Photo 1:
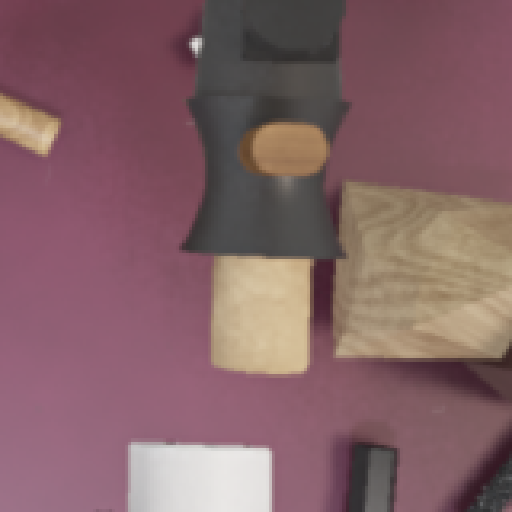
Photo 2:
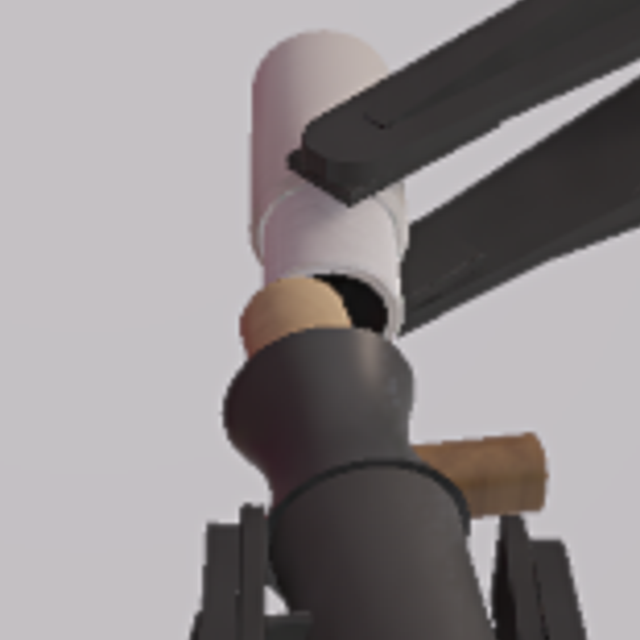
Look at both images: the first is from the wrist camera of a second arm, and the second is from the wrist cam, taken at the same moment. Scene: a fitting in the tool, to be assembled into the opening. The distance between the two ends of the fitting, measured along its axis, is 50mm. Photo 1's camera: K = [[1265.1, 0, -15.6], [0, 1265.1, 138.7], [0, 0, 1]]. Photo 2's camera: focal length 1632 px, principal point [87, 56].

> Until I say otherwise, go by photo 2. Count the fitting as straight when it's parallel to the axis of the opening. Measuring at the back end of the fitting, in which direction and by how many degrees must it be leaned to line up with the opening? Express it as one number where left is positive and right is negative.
+12°
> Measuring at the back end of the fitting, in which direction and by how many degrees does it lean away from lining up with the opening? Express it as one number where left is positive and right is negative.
-12°
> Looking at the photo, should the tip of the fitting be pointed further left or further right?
It should be pointed further right.
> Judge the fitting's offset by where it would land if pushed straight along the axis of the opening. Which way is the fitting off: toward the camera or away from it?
Toward the camera, 6.7 mm.
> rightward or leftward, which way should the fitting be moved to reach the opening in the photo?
rightward
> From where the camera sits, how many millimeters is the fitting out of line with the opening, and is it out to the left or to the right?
3.9 mm, to the left
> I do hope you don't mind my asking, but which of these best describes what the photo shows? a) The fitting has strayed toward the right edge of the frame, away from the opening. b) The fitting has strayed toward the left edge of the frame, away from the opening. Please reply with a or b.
b
